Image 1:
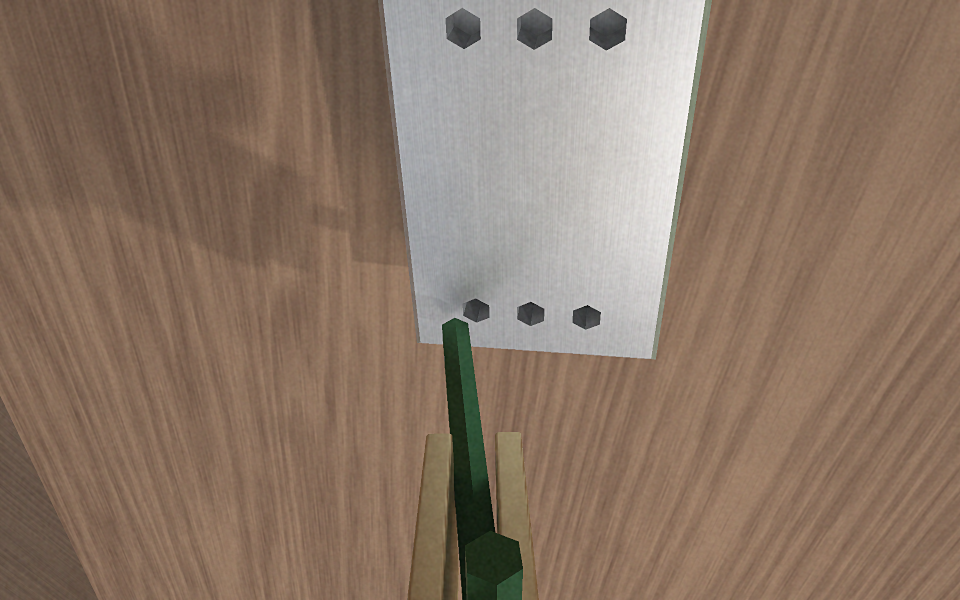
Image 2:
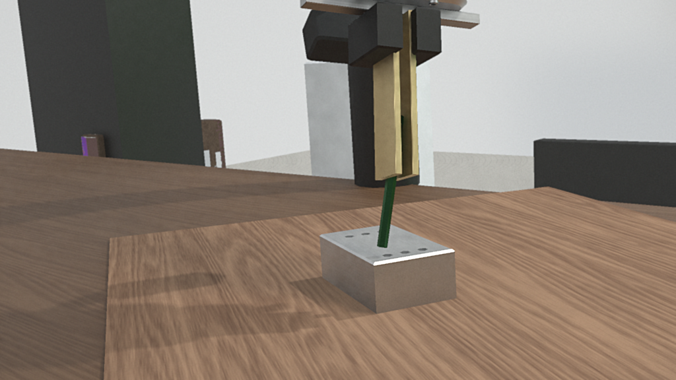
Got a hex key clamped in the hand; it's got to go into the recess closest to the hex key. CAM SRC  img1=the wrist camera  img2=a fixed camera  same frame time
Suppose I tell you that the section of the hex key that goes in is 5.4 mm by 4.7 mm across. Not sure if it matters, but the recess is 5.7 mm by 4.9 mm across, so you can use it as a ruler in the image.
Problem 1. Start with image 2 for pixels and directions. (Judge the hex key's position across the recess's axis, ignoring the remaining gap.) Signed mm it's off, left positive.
3 mm
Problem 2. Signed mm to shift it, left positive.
-3 mm
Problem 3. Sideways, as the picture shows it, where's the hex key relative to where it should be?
Too far left
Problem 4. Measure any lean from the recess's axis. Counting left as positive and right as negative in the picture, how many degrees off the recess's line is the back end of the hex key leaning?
-10.8°
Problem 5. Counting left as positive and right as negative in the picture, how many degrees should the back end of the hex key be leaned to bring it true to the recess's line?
10.8°
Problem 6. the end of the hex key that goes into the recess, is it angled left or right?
left
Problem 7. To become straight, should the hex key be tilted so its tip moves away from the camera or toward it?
It should be tilted so its tip moves away from the camera.
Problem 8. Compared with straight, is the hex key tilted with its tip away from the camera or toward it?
It's tilted with its tip toward the camera.
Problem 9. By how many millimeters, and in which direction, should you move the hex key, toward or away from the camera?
2 mm away from the camera
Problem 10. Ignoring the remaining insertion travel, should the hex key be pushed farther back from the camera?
Yes.
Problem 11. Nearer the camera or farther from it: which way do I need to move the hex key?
Farther from it.
